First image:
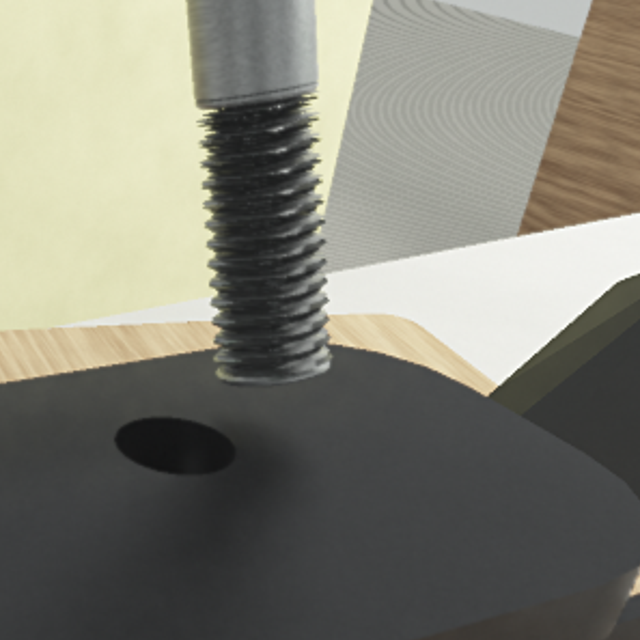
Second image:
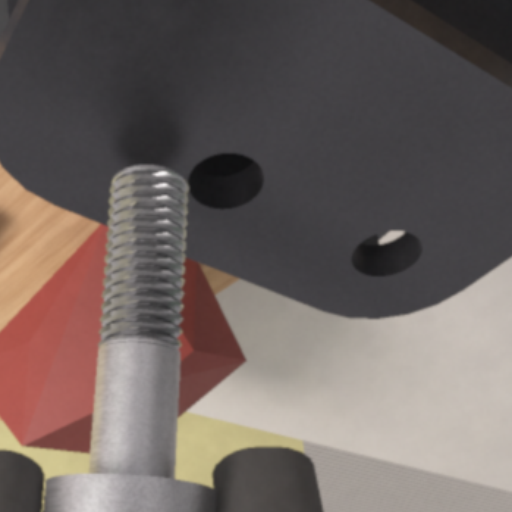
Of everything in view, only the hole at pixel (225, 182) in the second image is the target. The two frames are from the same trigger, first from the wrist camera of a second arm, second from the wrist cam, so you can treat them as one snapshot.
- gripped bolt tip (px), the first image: (273, 372)
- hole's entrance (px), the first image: (175, 445)
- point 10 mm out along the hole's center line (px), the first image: (191, 352)
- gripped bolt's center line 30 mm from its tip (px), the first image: (253, 60)
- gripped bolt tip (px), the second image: (149, 183)
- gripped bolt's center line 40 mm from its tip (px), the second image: (133, 443)
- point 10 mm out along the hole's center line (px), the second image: (229, 227)
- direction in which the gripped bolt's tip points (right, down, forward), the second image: [0.06, -0.94, 0.32]
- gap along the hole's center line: 5.0 mm
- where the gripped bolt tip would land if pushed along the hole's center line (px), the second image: (149, 161)
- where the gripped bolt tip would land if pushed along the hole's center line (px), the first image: (263, 415)

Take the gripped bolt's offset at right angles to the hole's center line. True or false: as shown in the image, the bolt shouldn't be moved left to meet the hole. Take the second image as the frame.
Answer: True

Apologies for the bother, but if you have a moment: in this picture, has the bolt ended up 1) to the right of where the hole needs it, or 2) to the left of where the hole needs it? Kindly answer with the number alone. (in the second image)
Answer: 2

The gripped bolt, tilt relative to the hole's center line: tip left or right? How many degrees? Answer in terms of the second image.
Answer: right, 4°

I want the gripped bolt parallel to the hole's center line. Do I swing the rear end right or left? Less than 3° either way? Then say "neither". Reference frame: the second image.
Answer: right

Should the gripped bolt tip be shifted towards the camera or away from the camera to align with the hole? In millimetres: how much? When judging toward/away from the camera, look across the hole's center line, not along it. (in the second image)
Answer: away, 5.4 mm

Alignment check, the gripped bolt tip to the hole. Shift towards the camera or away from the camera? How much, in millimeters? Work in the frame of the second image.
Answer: away, 5.4 mm

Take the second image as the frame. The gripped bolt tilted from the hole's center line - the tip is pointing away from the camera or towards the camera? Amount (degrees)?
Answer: towards, 17°

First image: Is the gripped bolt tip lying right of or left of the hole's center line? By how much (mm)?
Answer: right, 8.3 mm

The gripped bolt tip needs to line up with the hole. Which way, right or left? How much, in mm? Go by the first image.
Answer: left, 8.3 mm
